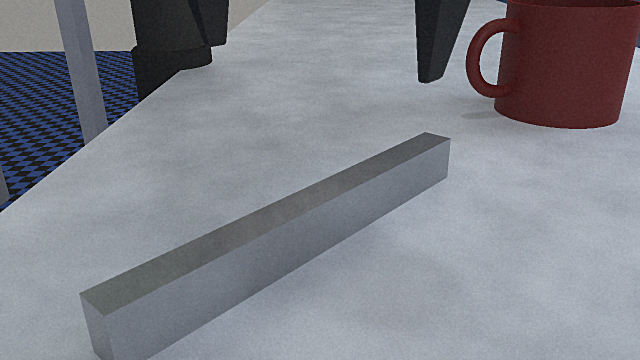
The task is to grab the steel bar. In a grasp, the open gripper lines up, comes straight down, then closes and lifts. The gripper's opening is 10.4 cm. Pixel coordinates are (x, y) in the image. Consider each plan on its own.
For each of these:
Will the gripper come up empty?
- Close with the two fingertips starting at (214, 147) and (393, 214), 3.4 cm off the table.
Yes
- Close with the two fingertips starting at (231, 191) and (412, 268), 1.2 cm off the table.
No
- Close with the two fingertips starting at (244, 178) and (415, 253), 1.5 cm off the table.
No
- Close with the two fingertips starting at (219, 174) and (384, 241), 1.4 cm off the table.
No
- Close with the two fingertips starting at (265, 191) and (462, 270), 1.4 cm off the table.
No
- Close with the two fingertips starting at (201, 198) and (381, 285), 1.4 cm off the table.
No
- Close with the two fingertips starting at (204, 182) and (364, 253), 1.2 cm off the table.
No
